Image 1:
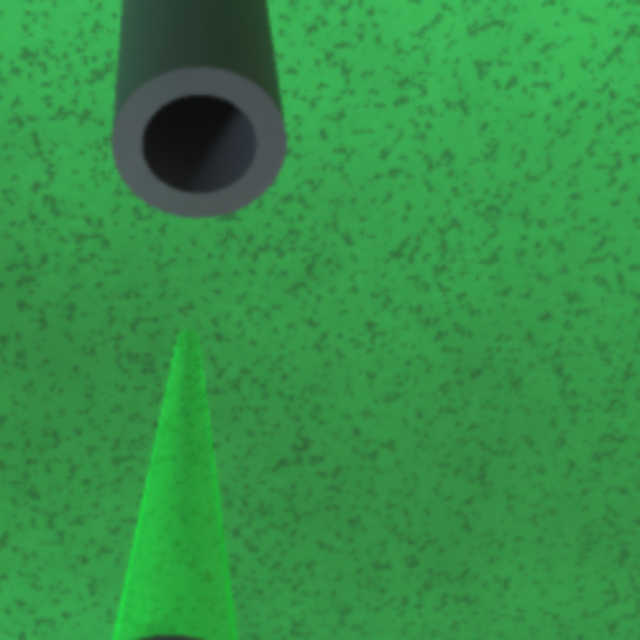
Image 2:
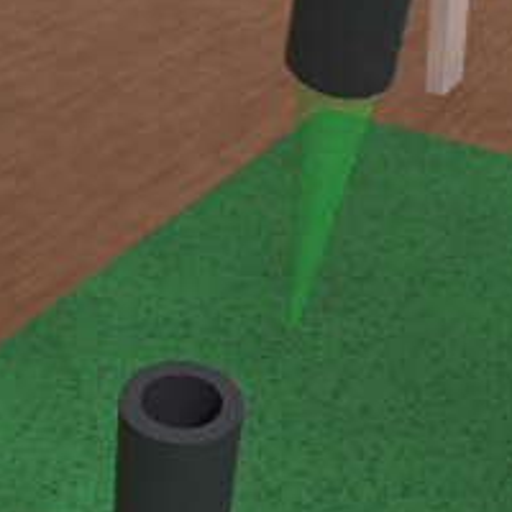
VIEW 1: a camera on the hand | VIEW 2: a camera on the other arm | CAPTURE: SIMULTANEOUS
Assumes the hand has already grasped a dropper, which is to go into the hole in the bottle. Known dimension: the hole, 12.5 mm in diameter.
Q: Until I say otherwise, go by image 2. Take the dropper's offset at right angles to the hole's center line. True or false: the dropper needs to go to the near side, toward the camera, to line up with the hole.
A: True
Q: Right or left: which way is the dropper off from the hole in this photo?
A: It's off to the right.
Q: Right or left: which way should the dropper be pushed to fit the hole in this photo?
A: It should be pushed to the left.
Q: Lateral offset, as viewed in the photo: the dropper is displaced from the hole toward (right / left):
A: Right
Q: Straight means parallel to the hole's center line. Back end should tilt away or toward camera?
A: away
